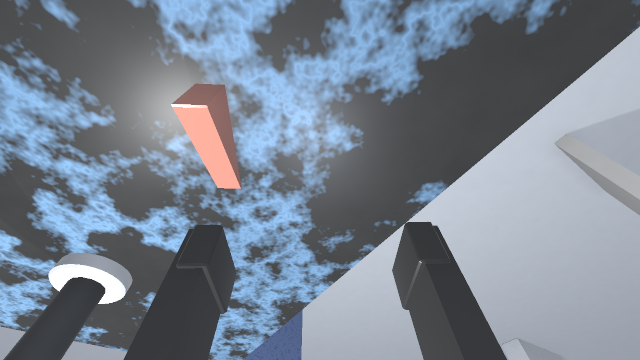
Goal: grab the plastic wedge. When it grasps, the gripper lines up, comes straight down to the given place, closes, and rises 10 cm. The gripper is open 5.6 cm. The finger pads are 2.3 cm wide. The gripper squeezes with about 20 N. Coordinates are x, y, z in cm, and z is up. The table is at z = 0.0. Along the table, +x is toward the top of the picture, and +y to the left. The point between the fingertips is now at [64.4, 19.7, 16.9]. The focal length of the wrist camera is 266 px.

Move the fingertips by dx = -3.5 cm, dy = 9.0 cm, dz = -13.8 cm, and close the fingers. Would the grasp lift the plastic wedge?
Yes
